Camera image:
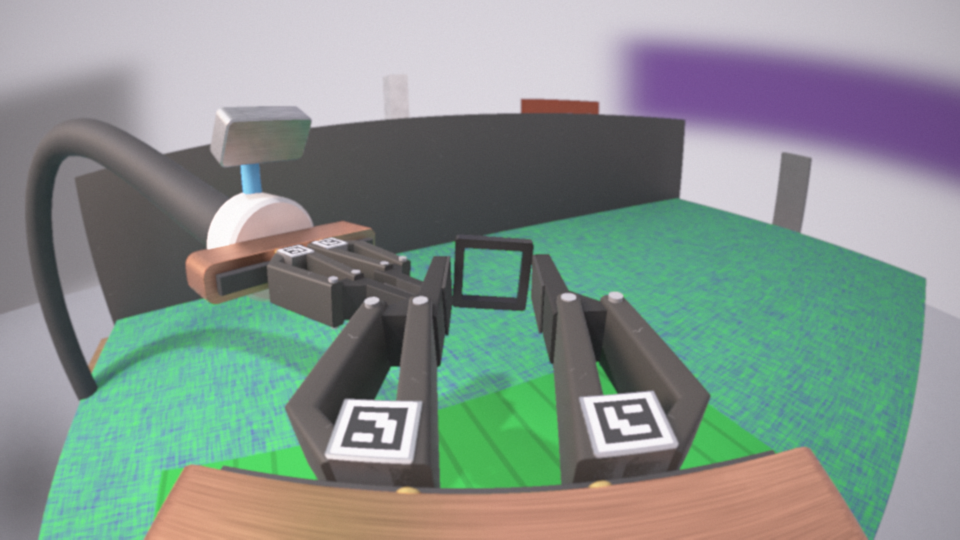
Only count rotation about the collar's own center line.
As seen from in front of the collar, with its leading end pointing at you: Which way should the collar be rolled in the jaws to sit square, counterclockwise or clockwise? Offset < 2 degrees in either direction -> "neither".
Clockwise
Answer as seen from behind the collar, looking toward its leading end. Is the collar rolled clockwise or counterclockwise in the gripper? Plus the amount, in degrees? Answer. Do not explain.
5 degrees clockwise
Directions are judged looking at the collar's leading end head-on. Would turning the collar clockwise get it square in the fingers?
Yes
